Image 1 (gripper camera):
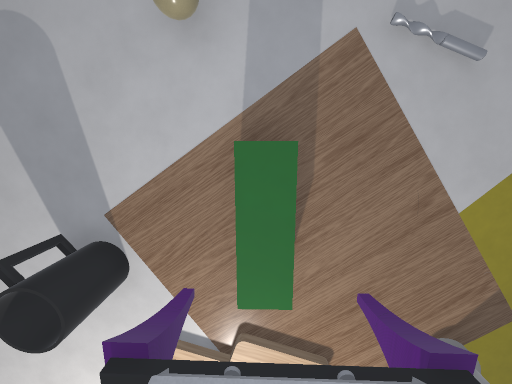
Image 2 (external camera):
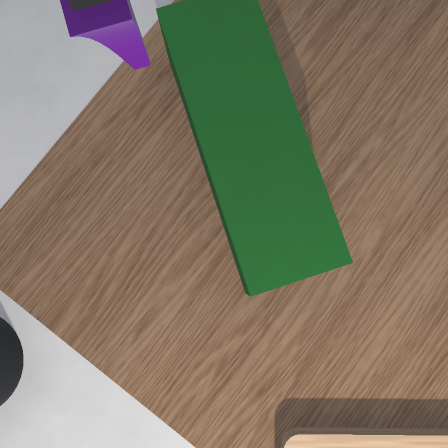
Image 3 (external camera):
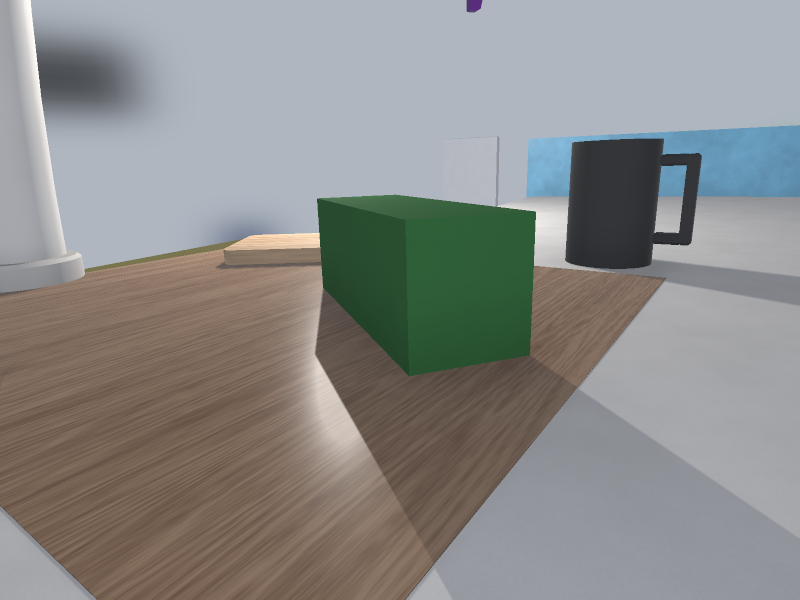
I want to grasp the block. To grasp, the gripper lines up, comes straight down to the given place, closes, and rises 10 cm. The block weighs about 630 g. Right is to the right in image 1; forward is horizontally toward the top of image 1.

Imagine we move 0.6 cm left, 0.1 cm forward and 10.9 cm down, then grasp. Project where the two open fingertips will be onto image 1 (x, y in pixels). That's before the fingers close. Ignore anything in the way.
(220, 224) and (306, 226)

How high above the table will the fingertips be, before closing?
5.7 cm

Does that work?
Yes

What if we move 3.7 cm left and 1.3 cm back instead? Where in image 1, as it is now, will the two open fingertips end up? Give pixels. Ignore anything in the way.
(132, 311) and (289, 316)

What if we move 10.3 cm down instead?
(224, 227) and (313, 229)
